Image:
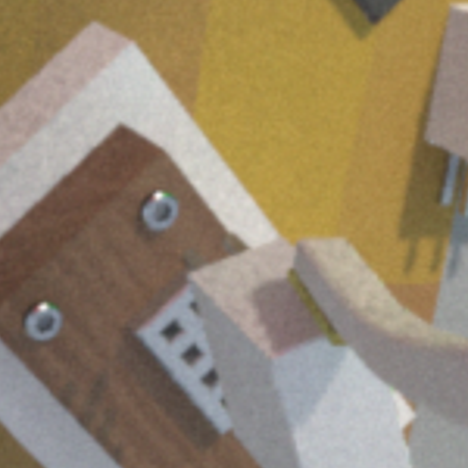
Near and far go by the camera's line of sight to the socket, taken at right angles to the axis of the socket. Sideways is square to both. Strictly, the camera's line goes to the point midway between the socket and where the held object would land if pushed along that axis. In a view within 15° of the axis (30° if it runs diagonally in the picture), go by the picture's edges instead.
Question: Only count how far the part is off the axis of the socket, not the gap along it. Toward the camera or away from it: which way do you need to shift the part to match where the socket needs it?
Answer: Away
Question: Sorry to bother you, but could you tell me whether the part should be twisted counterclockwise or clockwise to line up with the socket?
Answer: Counterclockwise
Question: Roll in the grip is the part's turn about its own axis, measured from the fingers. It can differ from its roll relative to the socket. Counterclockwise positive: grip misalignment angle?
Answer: +19°
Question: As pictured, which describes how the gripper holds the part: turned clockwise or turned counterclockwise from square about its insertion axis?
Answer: It's held turned counterclockwise from square.
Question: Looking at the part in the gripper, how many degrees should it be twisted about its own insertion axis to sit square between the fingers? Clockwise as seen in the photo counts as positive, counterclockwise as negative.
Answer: 19°
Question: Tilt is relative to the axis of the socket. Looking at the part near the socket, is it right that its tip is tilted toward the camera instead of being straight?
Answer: No
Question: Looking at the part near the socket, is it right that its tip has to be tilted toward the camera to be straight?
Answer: Yes
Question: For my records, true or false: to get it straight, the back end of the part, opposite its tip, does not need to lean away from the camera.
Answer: False
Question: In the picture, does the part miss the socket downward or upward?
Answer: It misses upward in the picture.
